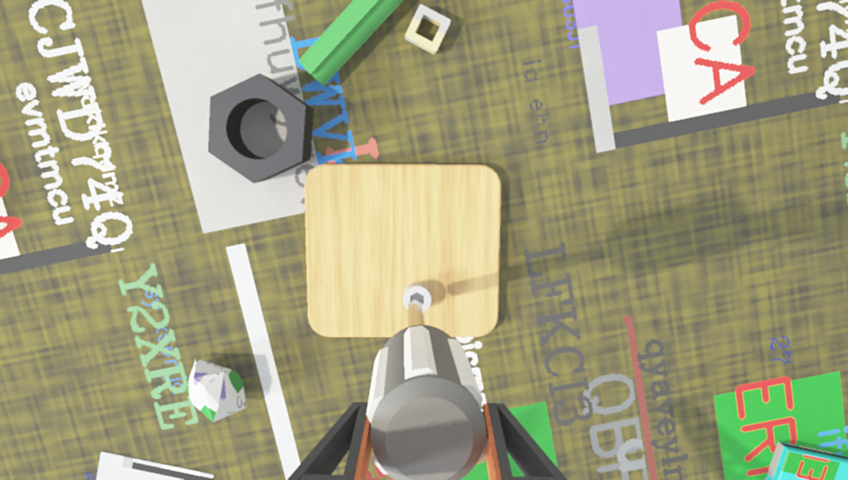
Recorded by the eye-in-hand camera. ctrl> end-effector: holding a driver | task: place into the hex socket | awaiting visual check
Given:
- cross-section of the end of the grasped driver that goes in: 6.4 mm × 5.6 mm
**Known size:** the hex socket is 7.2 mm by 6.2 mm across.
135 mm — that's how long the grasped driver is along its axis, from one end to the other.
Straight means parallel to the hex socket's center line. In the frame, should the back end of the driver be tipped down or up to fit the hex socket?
down
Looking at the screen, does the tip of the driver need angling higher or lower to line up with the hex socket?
Higher
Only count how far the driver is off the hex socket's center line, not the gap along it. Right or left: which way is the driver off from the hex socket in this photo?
It's off to the left.
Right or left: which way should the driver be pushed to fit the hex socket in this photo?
It should be pushed to the right.
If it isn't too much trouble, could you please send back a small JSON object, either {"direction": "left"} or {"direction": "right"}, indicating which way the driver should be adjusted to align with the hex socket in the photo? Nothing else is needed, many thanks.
{"direction": "right"}
